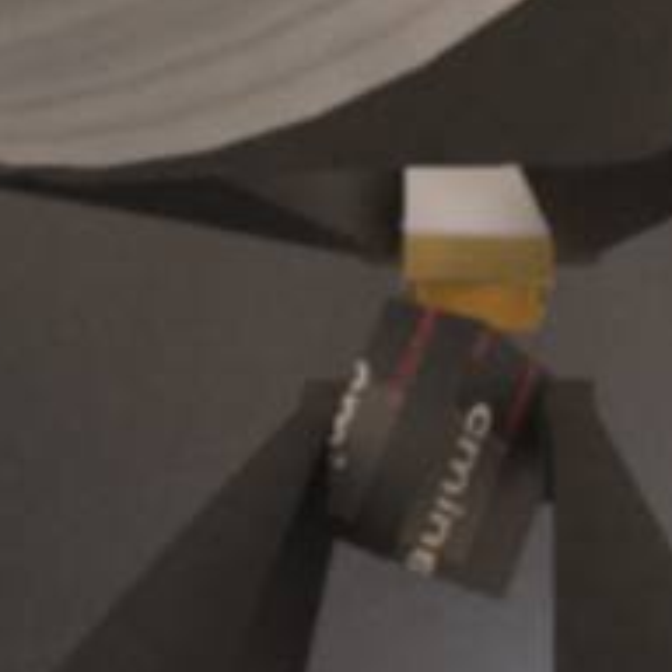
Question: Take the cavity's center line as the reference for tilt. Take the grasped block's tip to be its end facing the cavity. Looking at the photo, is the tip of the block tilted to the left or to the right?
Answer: To the right.

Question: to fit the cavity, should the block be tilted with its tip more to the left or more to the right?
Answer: left

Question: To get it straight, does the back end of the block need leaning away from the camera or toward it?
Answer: Away from the camera

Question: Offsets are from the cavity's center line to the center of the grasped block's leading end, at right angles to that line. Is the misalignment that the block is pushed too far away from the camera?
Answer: No

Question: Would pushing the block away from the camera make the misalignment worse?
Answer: No

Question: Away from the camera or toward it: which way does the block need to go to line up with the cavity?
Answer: away

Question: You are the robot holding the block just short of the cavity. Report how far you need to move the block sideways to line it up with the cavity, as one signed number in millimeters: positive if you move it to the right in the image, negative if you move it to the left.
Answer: -3 mm

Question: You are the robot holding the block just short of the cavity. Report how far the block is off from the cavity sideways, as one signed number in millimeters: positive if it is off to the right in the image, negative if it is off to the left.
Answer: +3 mm

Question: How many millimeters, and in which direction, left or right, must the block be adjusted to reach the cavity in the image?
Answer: 3 mm, left
